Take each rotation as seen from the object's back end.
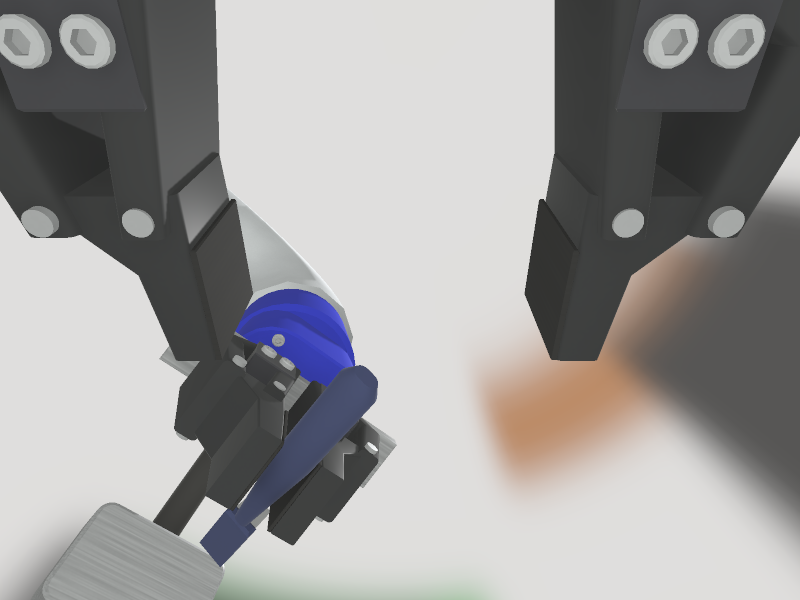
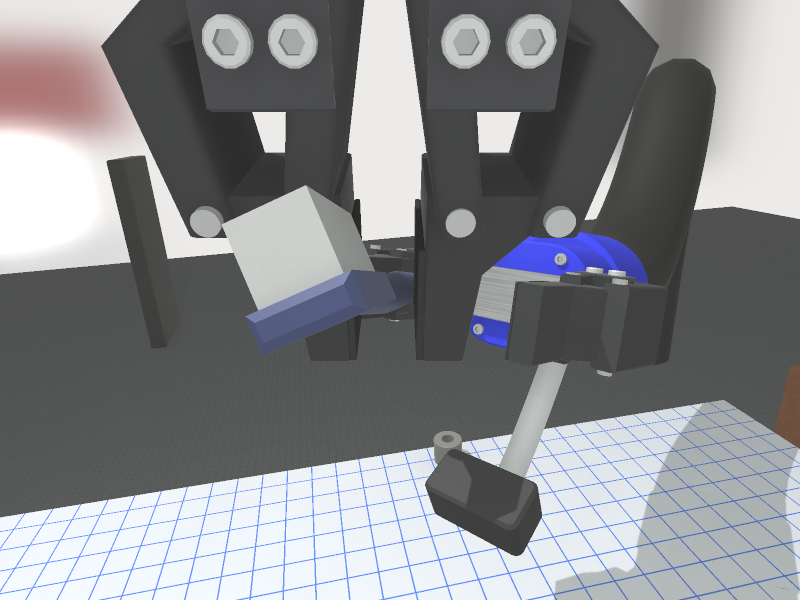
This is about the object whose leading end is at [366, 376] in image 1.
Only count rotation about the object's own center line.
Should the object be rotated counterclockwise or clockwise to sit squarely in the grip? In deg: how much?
clockwise, 23.3°
